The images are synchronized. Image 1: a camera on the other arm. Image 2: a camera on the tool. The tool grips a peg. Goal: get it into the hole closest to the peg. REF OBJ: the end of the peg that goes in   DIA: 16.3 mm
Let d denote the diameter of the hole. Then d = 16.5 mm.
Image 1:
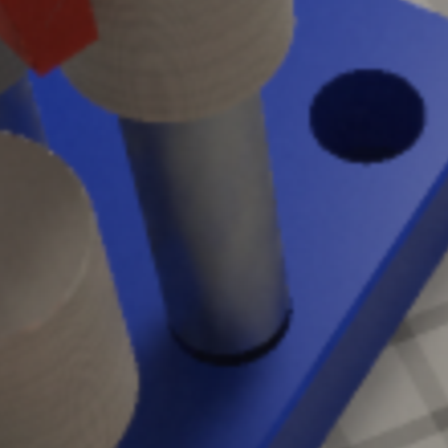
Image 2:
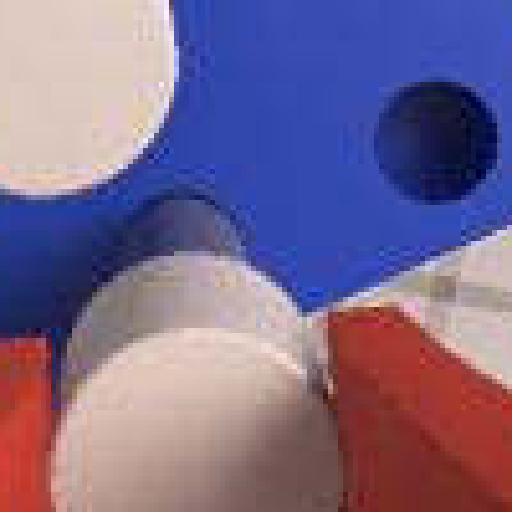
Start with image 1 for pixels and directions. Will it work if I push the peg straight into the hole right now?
Yes. It's lined up and straight, so push it straight in.
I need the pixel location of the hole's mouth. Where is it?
(230, 312)
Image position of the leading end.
(227, 300)
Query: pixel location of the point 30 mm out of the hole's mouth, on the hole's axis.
(206, 184)
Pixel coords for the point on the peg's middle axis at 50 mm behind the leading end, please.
(180, 62)
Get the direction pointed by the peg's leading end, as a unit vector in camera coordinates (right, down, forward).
[0.02, 0.49, 0.87]
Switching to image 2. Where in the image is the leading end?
(180, 259)
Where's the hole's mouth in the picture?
(180, 254)
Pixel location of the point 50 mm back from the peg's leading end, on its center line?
(188, 363)
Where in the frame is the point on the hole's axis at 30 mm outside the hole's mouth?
(185, 311)
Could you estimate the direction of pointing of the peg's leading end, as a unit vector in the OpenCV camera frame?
[-0.06, -0.03, 1.00]
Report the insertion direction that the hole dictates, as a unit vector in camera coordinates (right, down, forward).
[-0.06, -0.04, 1.00]
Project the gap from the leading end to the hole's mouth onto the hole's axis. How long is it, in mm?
3.1 mm
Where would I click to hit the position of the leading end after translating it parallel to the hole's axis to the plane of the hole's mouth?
(180, 254)
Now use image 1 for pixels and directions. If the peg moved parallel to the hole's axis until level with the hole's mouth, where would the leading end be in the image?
(229, 312)
